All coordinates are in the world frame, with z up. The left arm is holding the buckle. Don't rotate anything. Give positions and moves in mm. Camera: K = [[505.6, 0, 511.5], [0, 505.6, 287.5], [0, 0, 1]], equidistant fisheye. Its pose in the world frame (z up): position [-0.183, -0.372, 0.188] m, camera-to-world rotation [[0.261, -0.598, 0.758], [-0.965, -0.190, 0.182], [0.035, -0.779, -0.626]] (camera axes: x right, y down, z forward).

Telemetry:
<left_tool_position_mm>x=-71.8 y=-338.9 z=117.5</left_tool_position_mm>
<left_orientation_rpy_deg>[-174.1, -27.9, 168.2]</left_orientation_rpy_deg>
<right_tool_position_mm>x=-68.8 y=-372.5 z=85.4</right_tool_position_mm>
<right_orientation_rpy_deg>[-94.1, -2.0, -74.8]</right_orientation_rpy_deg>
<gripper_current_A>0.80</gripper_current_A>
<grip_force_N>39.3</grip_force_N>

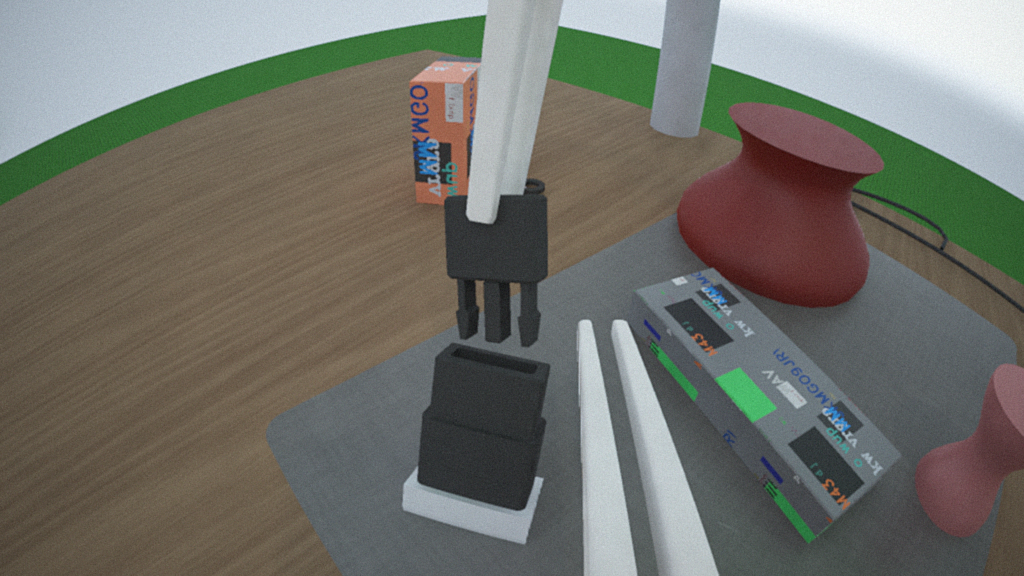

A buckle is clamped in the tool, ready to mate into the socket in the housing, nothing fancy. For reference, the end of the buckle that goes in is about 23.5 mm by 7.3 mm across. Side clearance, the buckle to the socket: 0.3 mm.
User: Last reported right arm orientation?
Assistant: [-94.1, -2.0, -74.8]
